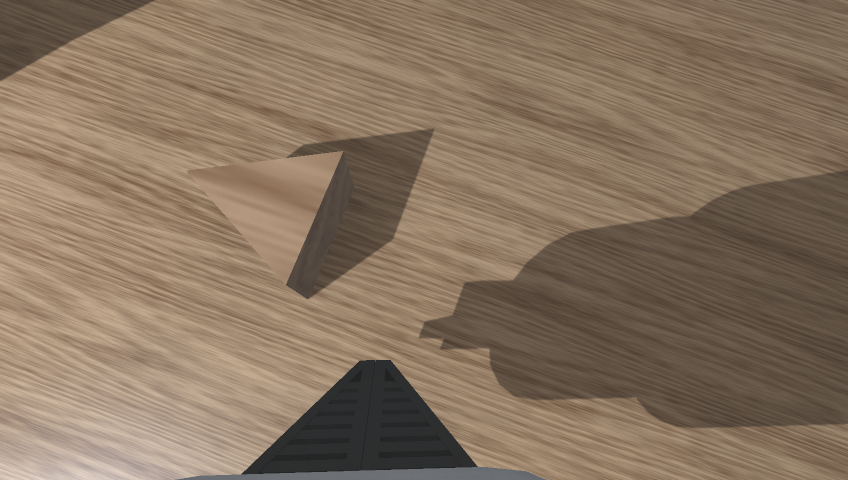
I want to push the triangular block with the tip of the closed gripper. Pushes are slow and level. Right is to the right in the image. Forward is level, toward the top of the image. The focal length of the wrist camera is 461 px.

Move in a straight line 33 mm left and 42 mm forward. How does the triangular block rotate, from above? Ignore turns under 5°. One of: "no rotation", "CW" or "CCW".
CW

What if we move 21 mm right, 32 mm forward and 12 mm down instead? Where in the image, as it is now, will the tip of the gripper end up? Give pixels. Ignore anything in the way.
[439, 273]

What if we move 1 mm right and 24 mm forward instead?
[380, 292]

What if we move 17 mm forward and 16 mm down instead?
[379, 318]

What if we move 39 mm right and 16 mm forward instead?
[497, 315]
